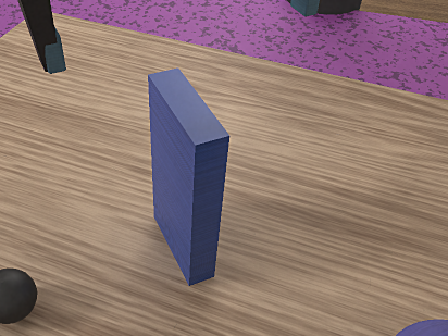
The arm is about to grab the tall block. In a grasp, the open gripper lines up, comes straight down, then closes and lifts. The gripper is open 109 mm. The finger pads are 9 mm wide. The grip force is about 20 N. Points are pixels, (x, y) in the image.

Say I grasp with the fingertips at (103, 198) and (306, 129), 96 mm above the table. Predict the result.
It's held firmly, and lifts cleanly.
